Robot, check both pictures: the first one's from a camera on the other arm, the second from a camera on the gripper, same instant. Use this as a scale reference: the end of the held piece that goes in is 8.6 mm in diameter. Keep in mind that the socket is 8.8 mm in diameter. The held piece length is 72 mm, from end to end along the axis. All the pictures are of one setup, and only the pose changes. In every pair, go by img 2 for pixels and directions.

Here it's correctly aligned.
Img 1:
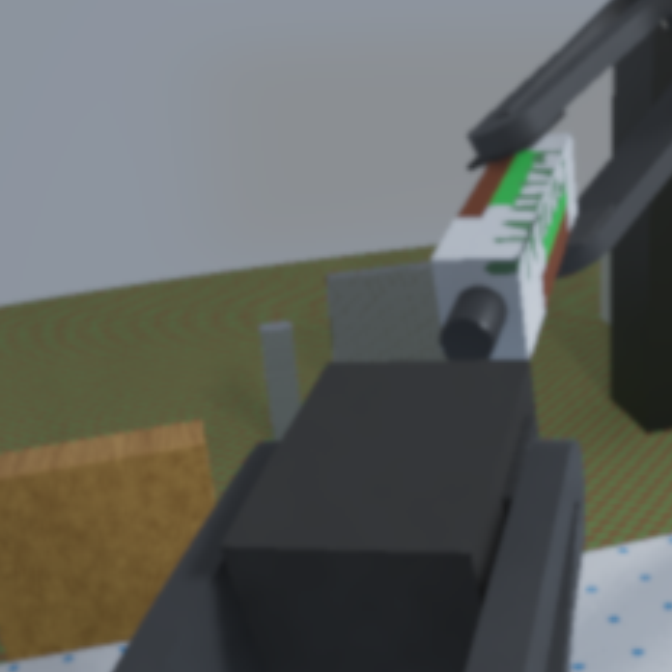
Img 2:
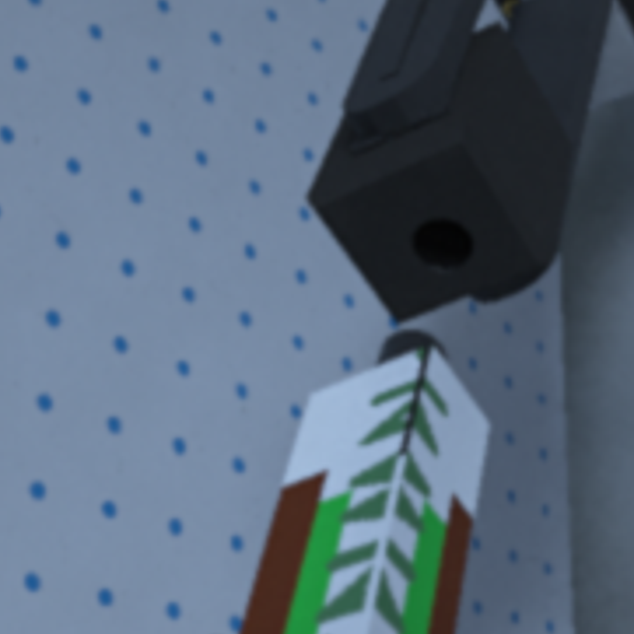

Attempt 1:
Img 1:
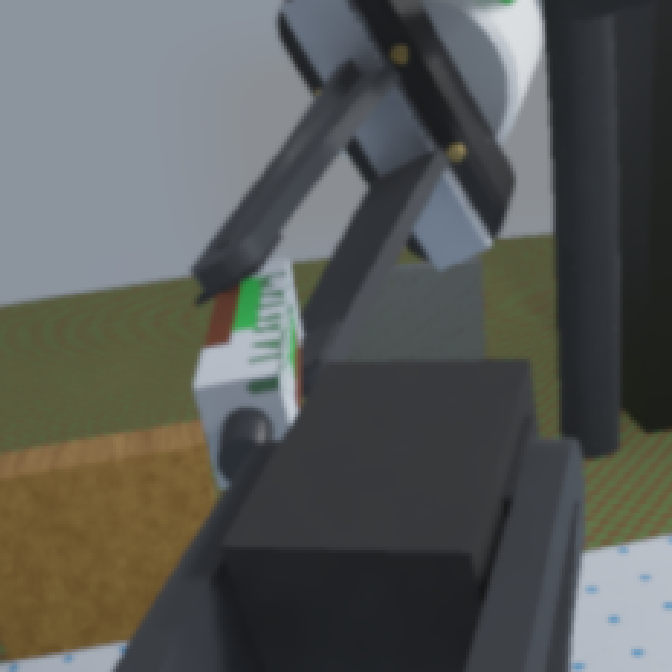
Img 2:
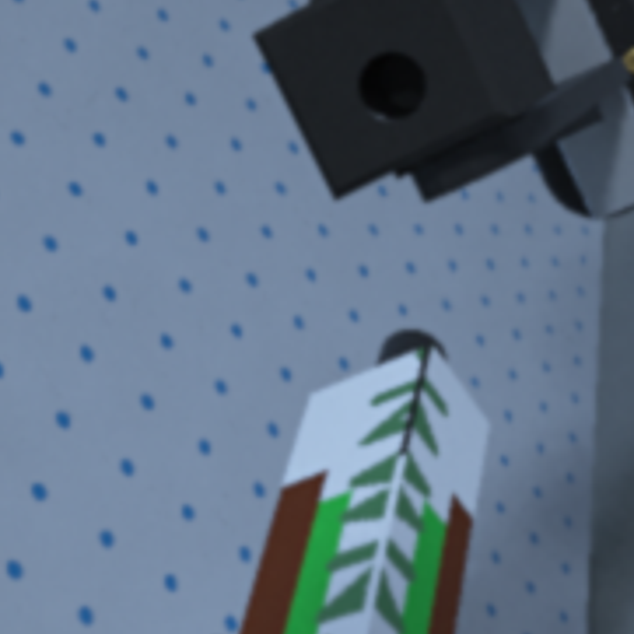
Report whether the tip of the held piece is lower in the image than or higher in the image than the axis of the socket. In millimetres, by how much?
Lower, 33.9 mm
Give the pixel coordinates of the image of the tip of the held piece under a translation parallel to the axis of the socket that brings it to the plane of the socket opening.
(430, 333)

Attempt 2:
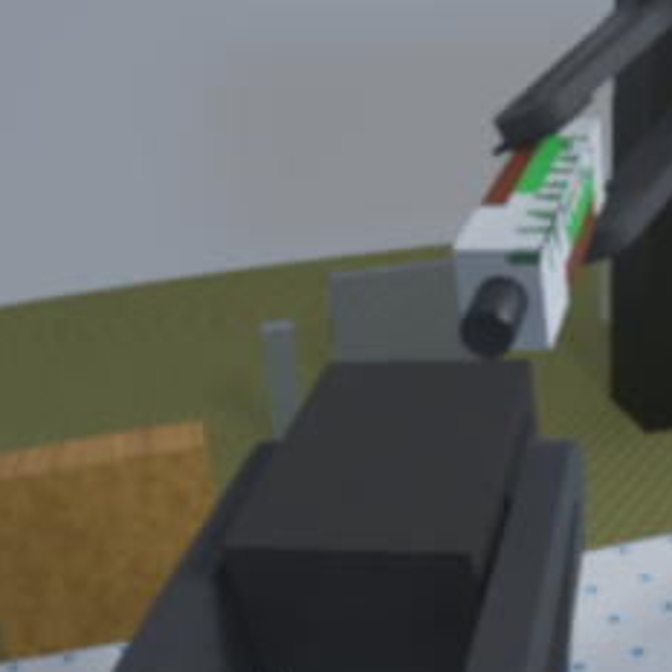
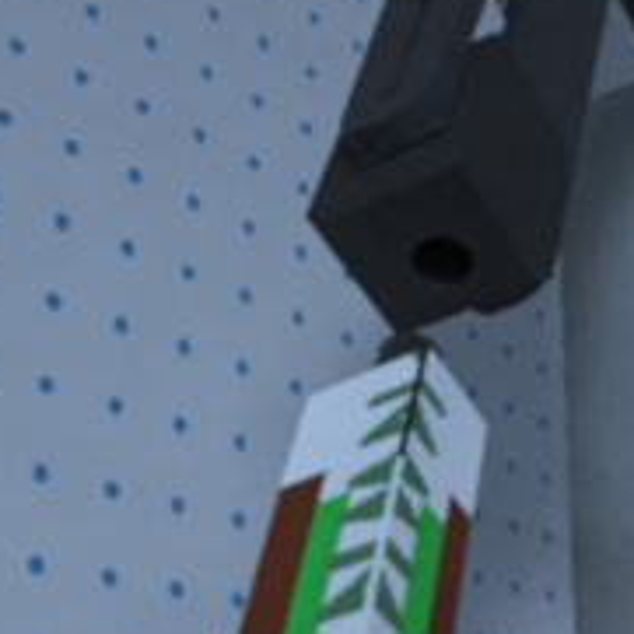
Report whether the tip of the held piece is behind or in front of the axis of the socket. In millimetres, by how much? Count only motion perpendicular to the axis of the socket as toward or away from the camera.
In front, 3.3 mm
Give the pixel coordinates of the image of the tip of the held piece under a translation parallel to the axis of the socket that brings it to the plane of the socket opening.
(438, 242)

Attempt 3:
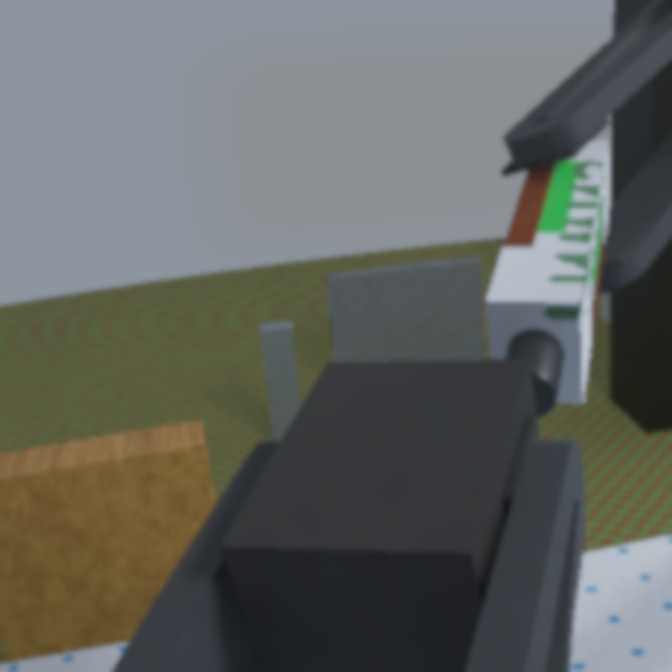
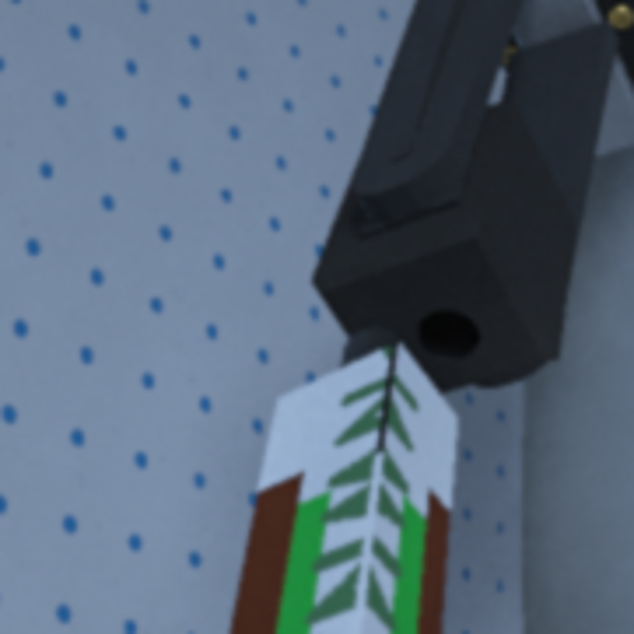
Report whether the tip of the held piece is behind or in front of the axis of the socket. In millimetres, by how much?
In front, 6.5 mm
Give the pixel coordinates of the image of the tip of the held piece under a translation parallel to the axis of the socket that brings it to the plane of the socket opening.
(396, 285)

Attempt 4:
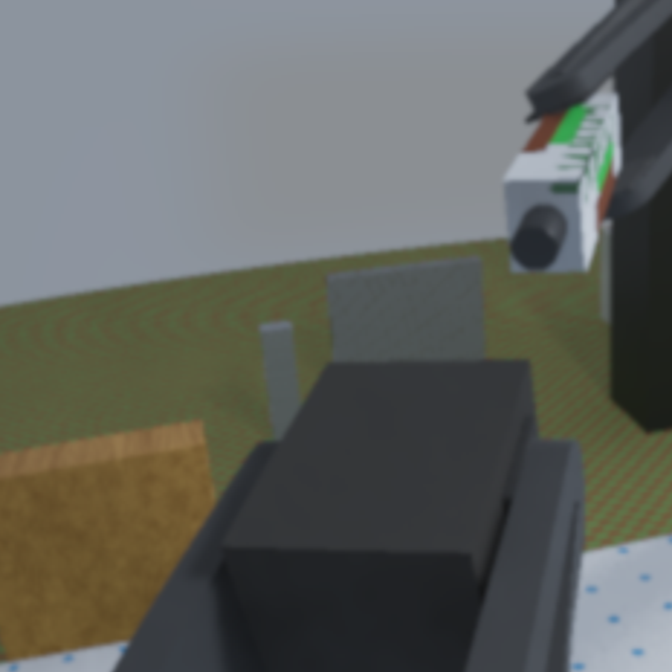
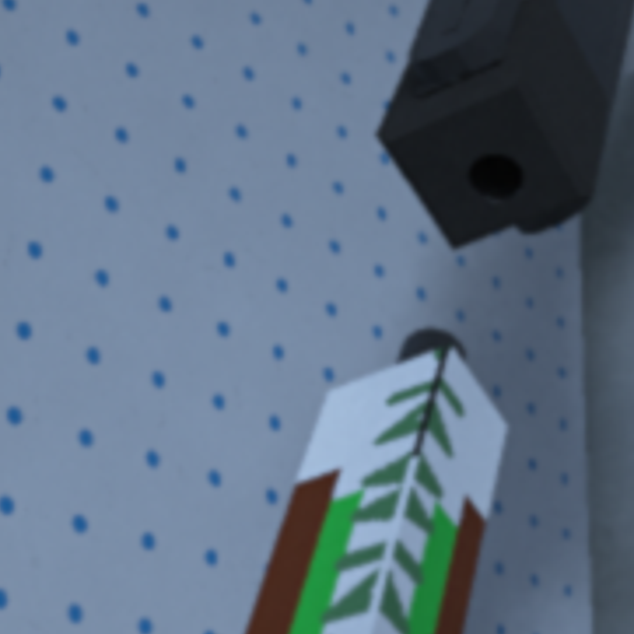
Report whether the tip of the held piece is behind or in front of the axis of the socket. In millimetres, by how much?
In front, 5.8 mm
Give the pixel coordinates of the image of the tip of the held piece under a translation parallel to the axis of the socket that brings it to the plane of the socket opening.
(490, 145)
